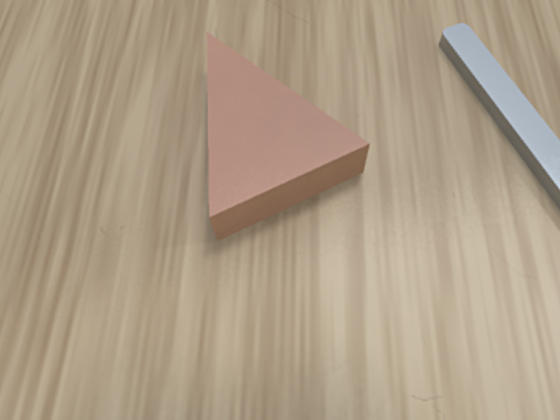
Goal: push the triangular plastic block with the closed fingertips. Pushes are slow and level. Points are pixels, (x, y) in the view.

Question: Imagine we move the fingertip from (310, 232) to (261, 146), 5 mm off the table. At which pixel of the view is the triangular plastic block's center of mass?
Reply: (262, 139)

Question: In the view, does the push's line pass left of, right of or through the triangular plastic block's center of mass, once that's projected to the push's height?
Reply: Through it

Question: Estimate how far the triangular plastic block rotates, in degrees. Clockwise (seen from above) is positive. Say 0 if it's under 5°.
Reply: 0
